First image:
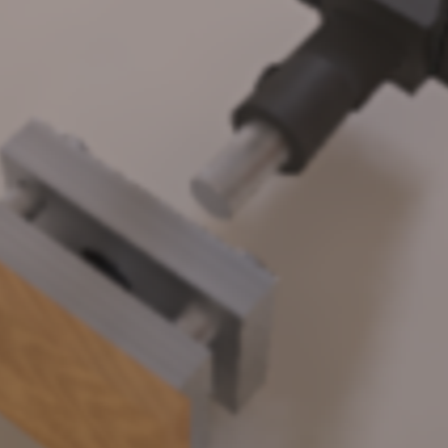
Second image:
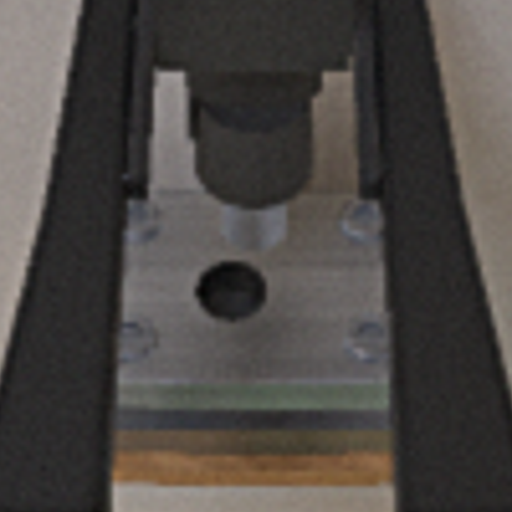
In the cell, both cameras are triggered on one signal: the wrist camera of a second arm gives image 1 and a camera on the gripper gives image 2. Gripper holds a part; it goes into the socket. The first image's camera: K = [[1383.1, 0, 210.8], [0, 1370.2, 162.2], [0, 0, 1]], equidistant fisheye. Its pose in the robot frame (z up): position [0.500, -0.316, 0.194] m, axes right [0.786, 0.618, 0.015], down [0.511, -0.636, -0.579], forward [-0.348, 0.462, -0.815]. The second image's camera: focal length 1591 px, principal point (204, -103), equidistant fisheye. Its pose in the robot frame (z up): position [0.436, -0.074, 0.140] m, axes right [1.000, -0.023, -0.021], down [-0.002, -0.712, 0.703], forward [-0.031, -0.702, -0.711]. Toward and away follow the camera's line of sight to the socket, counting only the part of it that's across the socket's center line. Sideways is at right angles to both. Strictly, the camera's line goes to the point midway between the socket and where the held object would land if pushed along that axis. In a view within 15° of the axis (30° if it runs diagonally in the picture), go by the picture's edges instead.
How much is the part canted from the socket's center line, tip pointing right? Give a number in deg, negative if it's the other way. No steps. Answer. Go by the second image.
0
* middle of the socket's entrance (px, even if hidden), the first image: (140, 236)
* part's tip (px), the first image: (210, 200)
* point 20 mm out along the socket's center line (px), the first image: (232, 143)
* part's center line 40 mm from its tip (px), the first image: (372, 31)
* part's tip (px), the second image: (254, 225)
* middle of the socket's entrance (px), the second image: (231, 290)
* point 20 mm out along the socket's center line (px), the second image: (229, 199)
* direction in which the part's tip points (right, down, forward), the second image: [0.02, 0.71, 0.70]
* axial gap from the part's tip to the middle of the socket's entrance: 11.6 mm
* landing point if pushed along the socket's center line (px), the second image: (253, 276)
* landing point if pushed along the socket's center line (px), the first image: (157, 255)
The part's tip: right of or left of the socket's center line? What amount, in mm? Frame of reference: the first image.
right, 3.3 mm
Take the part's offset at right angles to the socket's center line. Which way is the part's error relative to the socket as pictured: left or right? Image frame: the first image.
Right
